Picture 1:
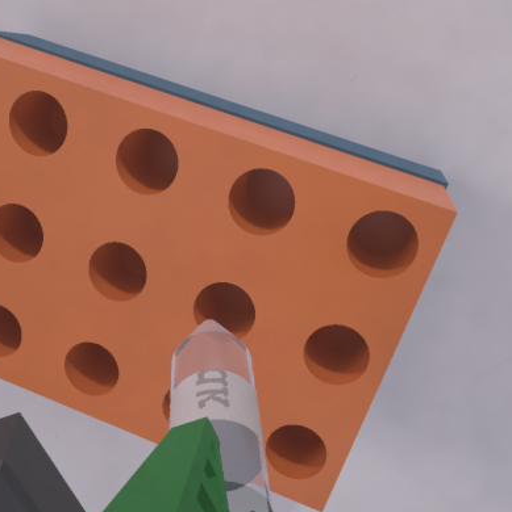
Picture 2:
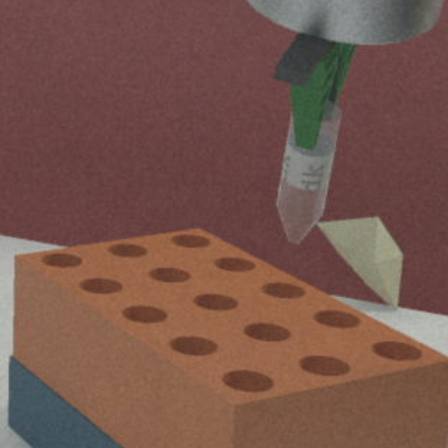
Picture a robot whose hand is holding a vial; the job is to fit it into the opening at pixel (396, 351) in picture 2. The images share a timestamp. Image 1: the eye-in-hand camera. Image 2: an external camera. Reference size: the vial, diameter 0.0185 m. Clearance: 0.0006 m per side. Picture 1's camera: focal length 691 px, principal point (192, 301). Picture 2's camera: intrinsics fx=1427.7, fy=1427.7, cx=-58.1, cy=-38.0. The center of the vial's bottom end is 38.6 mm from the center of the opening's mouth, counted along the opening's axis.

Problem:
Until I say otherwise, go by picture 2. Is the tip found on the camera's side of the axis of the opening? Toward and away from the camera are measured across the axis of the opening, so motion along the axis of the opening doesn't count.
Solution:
no

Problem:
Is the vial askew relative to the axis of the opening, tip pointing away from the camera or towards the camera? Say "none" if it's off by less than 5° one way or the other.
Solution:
away

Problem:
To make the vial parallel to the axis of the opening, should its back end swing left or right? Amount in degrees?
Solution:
left, 6.5°

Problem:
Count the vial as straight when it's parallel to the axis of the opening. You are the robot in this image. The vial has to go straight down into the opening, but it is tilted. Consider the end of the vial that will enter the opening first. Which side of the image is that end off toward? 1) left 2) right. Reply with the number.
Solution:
1

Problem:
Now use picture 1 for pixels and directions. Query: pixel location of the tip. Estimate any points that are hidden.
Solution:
(209, 327)

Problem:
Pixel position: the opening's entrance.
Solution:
(382, 244)

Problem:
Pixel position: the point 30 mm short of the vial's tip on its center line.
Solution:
(213, 400)

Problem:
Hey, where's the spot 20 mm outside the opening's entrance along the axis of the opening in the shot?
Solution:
(381, 262)

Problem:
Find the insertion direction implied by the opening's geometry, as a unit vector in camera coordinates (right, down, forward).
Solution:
[0.26, -0.30, 0.92]

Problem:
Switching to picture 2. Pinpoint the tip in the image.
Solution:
(293, 240)

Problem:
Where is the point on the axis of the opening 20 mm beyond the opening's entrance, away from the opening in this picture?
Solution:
(399, 303)

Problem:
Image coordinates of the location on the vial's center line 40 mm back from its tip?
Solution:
(308, 159)

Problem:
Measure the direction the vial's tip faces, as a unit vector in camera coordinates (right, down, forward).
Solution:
[-0.03, 0.89, 0.45]

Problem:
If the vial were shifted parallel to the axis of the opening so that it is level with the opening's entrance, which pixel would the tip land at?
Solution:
(289, 330)

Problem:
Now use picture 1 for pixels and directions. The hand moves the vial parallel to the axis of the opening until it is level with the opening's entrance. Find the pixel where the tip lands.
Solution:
(239, 285)

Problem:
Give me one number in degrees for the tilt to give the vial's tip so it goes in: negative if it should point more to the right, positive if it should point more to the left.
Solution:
-18.0°

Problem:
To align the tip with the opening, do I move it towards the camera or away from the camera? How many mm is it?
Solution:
towards, 27.3 mm
